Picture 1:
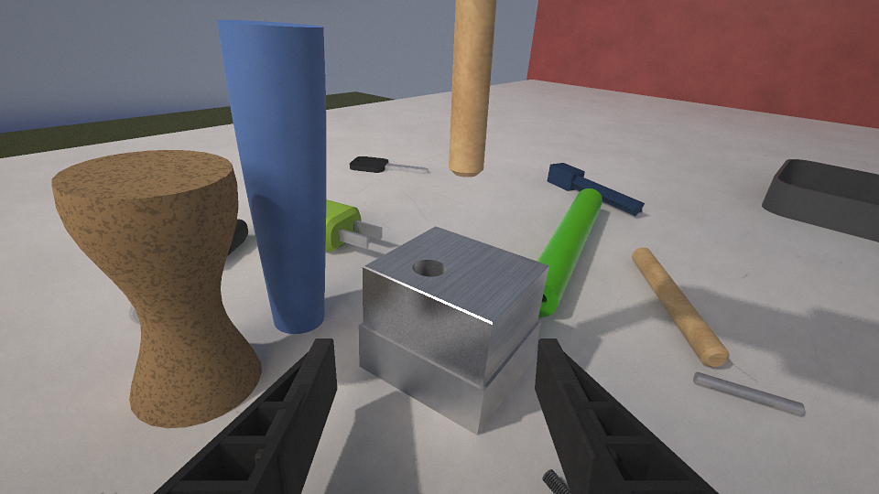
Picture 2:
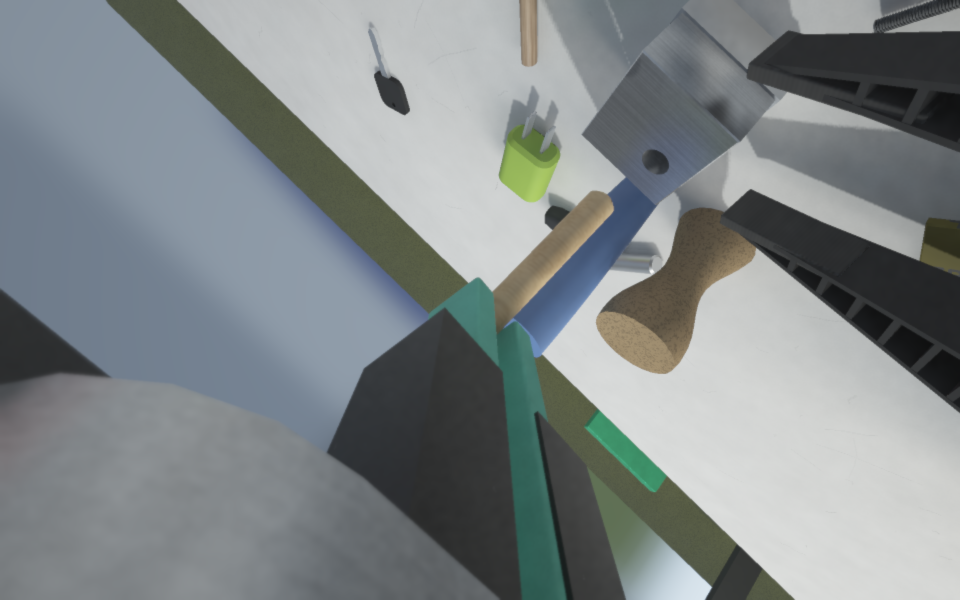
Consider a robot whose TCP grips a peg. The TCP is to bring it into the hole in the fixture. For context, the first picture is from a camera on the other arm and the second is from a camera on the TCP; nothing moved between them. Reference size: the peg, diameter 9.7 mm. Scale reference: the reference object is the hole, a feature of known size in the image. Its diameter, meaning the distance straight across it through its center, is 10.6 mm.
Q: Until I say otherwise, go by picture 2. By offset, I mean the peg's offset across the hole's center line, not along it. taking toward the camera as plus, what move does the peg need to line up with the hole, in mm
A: -7.2 mm
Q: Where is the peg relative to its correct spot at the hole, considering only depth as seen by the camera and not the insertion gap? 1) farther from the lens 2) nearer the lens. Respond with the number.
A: 2
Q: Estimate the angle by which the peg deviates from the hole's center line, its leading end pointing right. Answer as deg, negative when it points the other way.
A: 1
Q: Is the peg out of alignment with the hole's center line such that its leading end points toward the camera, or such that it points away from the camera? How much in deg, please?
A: toward, 3°
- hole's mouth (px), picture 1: [429, 267]
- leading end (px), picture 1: [465, 173]
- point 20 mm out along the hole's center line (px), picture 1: [433, 208]
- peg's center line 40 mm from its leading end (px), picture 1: [475, 12]
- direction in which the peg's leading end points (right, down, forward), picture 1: [-0.03, 0.90, 0.43]
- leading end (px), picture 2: [603, 199]
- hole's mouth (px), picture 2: [655, 162]
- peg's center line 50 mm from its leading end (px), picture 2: [499, 307]
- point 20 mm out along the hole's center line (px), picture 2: [623, 197]
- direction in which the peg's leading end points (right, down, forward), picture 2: [0.68, -0.69, 0.26]
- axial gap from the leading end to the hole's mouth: 31.1 mm
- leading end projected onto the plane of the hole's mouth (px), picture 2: [656, 142]
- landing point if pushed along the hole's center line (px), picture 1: [456, 269]
